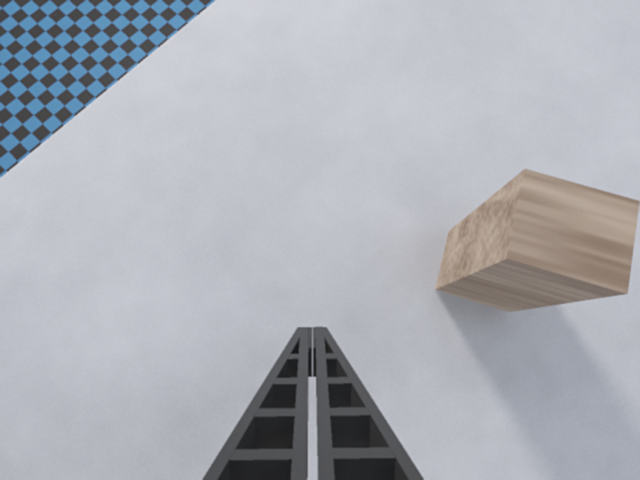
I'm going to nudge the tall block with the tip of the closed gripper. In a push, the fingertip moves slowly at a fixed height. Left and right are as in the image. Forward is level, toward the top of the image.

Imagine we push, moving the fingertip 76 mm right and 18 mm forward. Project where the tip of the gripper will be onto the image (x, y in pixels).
[510, 291]

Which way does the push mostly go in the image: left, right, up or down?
right

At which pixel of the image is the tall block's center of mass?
[515, 254]

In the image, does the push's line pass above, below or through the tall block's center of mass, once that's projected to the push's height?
Below it

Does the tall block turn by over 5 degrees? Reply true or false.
true
